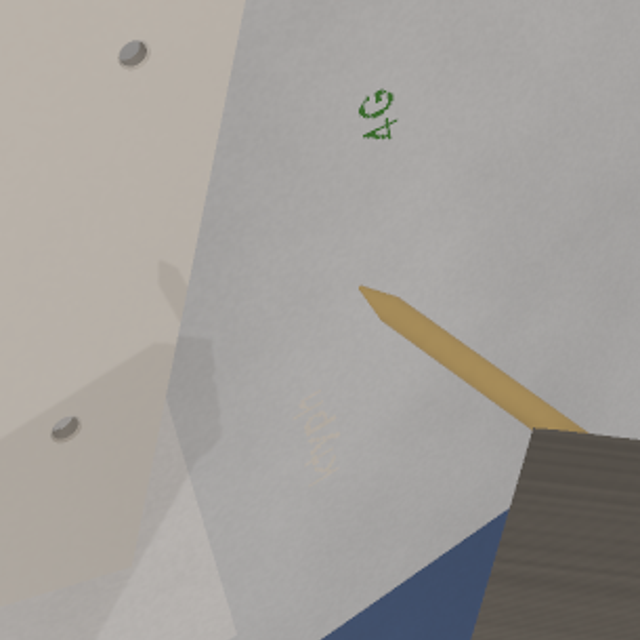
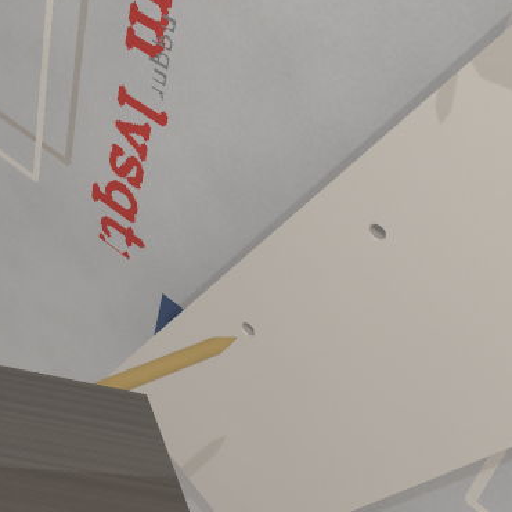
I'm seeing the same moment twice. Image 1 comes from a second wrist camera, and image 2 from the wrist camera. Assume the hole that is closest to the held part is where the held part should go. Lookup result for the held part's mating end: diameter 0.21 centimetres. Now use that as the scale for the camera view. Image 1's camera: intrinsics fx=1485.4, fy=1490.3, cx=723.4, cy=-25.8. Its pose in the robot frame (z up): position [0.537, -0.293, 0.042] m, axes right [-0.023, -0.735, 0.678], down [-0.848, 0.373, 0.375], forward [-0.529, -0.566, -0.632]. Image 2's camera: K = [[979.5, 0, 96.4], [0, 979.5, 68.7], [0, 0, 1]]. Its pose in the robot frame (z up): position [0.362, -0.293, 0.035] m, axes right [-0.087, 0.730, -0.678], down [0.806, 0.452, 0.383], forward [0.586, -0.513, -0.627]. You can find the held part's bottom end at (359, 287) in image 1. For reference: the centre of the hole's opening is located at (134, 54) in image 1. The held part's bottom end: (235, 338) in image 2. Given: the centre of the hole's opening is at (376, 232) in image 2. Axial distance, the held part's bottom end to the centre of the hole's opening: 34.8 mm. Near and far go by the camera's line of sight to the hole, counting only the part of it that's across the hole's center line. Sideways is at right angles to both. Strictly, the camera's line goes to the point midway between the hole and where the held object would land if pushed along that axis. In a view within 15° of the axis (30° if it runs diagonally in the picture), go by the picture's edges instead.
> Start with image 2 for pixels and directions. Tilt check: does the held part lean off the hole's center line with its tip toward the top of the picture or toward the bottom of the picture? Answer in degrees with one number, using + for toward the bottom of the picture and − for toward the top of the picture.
16
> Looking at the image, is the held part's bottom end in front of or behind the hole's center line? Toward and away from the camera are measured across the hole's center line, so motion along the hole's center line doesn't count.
In front
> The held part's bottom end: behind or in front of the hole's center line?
In front
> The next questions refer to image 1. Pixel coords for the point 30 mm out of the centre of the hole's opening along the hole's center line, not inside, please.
(302, 216)
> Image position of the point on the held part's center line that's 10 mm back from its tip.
(457, 357)
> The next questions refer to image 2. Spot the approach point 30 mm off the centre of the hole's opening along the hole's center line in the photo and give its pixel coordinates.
(259, 347)
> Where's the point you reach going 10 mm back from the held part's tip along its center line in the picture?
(174, 362)
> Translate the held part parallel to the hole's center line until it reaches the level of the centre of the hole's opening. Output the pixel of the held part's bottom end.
(377, 204)
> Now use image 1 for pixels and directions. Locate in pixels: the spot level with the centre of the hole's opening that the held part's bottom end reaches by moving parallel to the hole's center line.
(160, 92)
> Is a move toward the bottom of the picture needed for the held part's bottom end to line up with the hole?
No
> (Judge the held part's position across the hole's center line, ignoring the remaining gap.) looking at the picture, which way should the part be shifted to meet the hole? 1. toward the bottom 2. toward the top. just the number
2
